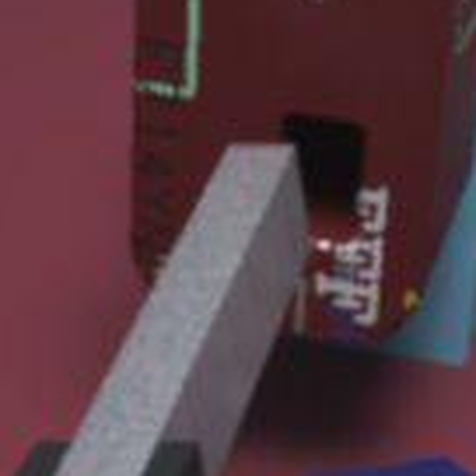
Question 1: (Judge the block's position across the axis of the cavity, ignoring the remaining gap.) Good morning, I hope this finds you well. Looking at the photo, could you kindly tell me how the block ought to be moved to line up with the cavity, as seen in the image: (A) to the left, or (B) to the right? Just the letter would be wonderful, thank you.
B
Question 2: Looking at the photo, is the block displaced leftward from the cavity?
Yes
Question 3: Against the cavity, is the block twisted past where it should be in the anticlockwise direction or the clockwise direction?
anticlockwise
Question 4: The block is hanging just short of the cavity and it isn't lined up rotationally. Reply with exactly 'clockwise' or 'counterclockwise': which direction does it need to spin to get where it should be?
clockwise
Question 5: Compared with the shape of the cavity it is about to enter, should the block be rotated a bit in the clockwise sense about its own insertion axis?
Yes
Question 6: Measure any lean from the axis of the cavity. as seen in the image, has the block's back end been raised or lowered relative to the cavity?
it's been lowered.
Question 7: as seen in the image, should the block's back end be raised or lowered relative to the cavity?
it should be raised.
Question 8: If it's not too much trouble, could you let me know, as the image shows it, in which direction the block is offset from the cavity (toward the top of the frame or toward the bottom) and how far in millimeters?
Toward the top of the frame, 3.6 mm
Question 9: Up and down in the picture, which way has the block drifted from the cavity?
Up
